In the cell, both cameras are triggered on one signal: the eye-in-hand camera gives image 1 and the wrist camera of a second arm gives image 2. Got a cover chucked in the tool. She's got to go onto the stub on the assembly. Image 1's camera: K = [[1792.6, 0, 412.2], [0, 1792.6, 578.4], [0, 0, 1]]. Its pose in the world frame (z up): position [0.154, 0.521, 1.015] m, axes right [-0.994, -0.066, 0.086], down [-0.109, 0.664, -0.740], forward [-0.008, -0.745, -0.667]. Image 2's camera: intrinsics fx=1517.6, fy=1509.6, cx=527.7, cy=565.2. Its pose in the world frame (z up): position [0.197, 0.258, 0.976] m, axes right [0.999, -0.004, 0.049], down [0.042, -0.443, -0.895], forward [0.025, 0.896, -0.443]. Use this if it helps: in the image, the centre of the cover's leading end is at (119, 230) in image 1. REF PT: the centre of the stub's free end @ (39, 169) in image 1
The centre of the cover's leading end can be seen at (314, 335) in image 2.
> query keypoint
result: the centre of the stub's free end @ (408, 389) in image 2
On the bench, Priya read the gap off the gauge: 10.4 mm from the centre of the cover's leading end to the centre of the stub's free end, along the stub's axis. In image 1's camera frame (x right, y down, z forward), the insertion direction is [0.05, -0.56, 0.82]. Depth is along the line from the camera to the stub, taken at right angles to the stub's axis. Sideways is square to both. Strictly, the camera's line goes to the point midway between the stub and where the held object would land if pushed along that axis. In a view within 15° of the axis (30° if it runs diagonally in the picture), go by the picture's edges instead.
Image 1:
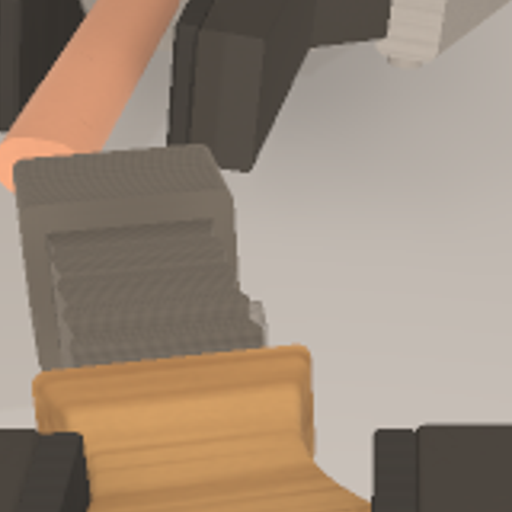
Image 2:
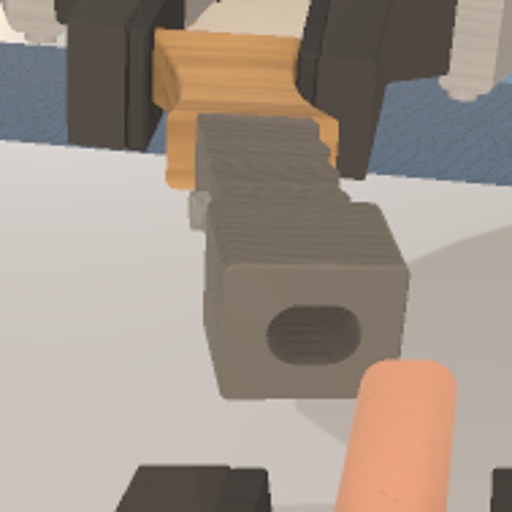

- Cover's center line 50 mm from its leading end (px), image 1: (200, 494)
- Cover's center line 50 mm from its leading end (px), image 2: (238, 112)
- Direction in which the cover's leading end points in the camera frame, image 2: [0.28, 0.62, -0.73]
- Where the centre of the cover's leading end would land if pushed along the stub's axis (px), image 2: (299, 387)
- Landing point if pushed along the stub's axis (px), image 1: (141, 183)
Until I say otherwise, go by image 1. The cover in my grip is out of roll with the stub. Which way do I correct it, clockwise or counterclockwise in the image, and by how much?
Clockwise, by 9°.
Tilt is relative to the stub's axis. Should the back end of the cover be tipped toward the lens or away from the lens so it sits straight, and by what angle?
Away from the lens, 13°
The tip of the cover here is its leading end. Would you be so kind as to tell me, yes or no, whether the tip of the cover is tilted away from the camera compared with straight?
Yes
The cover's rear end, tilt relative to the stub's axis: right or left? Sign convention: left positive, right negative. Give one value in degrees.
-12
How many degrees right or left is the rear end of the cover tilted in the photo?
12° right.
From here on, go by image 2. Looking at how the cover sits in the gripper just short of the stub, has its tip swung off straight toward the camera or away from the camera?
Its tip has swung 2° away from the camera.
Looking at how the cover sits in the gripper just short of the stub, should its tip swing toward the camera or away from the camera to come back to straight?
Its tip should swing 2° toward the camera.
